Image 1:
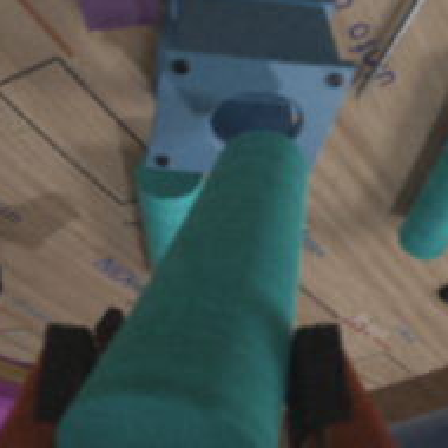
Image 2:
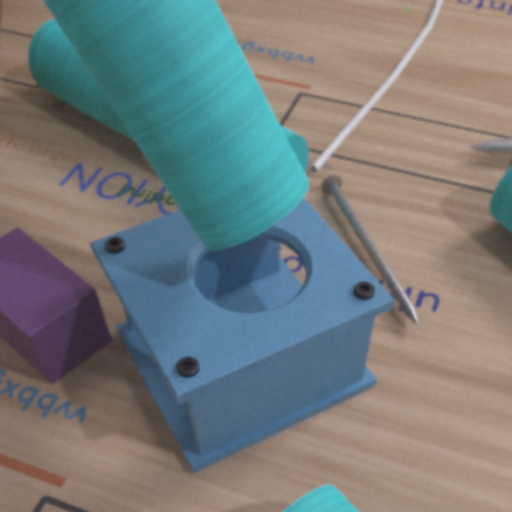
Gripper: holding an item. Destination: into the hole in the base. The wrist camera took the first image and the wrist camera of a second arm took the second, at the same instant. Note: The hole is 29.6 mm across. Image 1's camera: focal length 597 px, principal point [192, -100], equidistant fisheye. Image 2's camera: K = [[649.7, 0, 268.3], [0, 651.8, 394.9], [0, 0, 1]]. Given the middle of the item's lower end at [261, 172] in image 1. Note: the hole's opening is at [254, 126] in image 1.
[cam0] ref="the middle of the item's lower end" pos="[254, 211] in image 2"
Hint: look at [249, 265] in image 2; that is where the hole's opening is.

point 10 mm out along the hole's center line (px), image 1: [256, 148]
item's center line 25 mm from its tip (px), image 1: [252, 203]
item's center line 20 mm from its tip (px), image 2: [209, 134]
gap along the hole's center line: 18 mm
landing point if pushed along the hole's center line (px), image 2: [256, 268]
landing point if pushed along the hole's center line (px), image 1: [256, 129]
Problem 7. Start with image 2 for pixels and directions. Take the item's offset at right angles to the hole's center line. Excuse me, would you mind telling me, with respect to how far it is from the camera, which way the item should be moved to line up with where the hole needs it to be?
Farther from the camera
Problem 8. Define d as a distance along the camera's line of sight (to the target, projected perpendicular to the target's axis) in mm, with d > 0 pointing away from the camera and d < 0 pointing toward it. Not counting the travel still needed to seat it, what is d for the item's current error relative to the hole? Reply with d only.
-1
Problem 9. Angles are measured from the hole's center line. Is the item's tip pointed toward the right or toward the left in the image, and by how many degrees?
Toward the right, 27.7°
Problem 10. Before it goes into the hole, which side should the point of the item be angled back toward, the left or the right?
It should be angled back toward the left.
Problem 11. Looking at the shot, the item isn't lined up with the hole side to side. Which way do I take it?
Left
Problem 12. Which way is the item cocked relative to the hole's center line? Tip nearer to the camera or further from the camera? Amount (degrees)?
nearer, 19.7 deg
